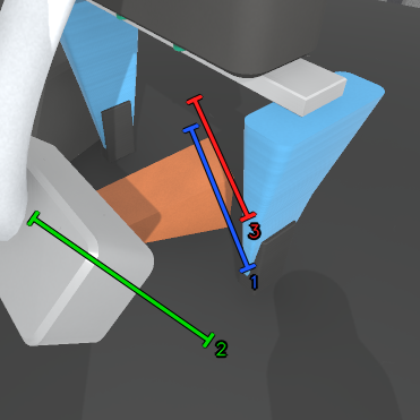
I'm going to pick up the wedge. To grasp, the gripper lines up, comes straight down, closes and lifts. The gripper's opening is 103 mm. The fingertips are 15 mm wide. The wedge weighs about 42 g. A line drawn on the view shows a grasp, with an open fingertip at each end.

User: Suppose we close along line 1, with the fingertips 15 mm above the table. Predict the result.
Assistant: It's held firmly, and lifts cleanly.
